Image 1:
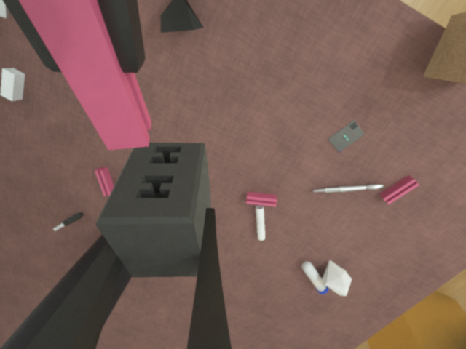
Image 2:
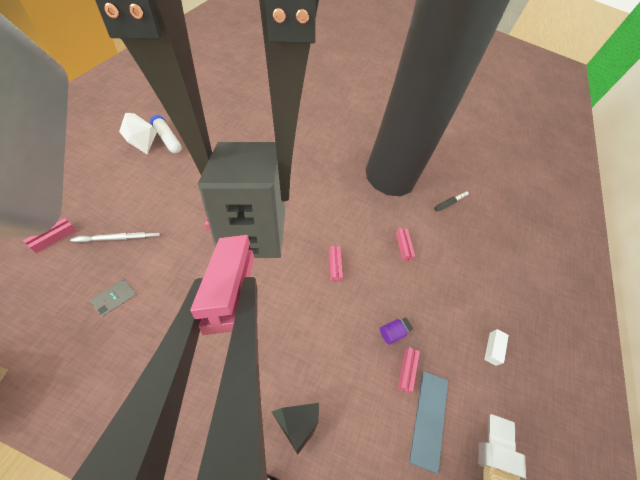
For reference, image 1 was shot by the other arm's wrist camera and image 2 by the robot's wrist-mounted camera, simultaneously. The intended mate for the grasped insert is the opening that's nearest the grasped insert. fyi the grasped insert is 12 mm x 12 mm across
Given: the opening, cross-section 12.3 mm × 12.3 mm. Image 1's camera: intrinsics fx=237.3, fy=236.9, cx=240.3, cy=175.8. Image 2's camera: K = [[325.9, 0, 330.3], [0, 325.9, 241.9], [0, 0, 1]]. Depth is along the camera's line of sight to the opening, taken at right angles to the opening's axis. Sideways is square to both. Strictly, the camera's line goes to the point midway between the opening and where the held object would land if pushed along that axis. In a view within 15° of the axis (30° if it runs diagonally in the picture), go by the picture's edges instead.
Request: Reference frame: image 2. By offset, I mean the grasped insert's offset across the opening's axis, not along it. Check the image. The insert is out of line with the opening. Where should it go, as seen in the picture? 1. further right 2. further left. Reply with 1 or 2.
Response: 2
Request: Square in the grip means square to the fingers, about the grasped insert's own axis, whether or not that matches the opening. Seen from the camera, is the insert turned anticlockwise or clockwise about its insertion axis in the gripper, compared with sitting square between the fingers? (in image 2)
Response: Anticlockwise
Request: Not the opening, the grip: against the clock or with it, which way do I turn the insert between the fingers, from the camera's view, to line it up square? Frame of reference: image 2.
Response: with
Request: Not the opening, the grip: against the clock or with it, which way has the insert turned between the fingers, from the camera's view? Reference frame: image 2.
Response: against
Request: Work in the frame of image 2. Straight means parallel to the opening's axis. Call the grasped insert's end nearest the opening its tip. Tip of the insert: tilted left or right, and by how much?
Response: Right by 2°
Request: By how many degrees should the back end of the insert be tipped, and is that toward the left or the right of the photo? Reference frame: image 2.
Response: 2°, toward the right.
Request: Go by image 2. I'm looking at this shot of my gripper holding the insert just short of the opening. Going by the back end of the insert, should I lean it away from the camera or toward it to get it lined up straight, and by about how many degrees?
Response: Away from the camera, 7°
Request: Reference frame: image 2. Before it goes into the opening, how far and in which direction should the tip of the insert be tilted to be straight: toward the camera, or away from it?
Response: 7° toward the camera
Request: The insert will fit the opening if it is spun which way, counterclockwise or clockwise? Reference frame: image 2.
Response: clockwise
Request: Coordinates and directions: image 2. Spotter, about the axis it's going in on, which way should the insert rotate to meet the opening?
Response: Clockwise
